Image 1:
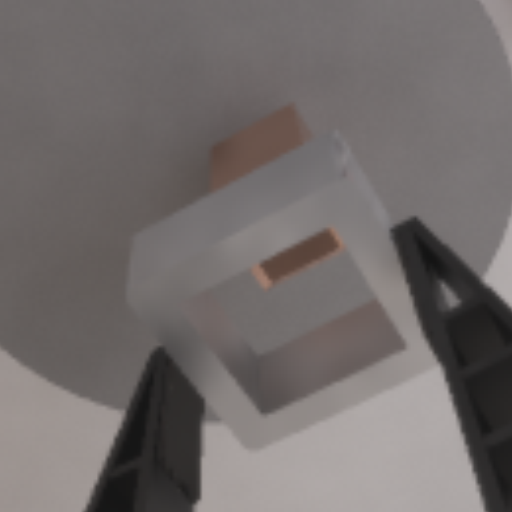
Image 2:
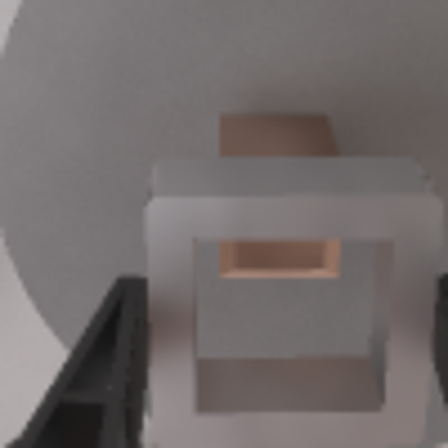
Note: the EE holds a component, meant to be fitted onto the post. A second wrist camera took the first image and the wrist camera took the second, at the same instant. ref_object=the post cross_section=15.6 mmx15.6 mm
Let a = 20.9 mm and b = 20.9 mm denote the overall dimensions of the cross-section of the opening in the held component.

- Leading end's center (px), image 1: (287, 270)
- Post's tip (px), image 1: (286, 236)
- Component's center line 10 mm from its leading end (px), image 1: (293, 314)
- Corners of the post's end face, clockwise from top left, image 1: (231, 225), (303, 187), (340, 247), (271, 283)
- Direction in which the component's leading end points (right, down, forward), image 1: [-0.04, -0.44, 0.90]
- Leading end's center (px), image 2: (285, 279)
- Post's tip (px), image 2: (281, 228)
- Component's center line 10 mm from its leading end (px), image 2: (291, 317)
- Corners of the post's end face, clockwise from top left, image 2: (235, 185), (328, 185), (325, 269), (235, 270)
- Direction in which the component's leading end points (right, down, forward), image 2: [-0.01, -0.30, 0.95]
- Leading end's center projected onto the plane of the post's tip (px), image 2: (281, 241)
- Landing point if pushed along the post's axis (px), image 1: (280, 227)
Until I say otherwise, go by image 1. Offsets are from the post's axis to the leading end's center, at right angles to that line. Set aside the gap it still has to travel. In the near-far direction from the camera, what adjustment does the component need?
Move it farther from the camera.
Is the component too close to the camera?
Yes.
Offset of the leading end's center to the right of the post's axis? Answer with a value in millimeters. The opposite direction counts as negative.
-0.7
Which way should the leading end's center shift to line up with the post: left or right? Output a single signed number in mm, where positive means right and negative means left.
+0.7
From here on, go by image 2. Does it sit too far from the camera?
Yes.
